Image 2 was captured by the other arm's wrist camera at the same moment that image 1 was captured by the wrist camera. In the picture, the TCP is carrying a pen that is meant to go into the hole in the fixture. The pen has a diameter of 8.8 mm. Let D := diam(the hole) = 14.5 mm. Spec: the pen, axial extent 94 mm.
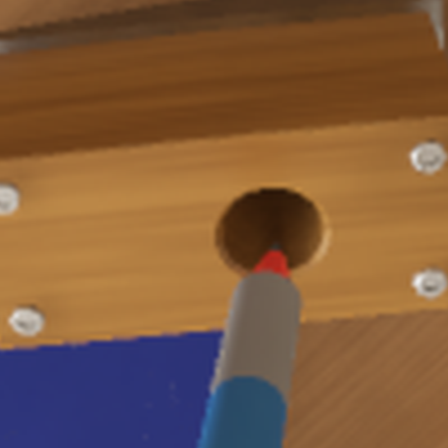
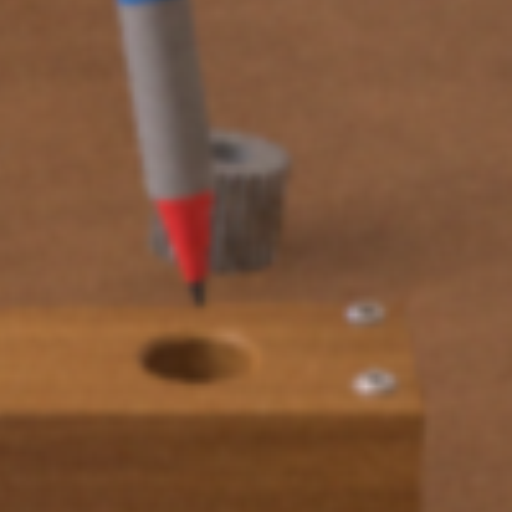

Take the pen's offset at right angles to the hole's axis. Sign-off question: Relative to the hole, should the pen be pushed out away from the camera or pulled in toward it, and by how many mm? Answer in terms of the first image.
Out away from the camera, 2.1 mm
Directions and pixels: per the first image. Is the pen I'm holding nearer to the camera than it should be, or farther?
It's nearer than it should be.
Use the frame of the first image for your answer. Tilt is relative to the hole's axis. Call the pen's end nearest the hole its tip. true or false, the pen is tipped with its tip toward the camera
false
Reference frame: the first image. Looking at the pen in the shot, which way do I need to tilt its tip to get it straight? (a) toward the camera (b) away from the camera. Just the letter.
a
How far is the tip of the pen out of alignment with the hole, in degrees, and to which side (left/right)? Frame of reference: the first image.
7.4 degrees, right
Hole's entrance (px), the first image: [272, 235]
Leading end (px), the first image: [276, 246]
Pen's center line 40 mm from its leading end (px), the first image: [248, 405]
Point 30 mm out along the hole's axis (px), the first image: [287, 365]
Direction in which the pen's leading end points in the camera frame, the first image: [0.14, -0.48, 0.87]
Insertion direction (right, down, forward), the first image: [0.00, -0.57, 0.82]
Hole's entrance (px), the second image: [198, 356]
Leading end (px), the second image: [200, 306]
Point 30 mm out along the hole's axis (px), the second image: [195, 138]
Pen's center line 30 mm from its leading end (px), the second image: [166, 81]
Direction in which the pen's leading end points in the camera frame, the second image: [0.19, 0.93, 0.31]
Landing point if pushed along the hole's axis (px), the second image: [201, 349]
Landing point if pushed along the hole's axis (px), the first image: [274, 222]
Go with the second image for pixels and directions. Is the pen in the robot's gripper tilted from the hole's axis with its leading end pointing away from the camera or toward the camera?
Toward
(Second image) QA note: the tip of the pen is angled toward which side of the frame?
Right
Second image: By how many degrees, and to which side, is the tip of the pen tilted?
7.5° to the right
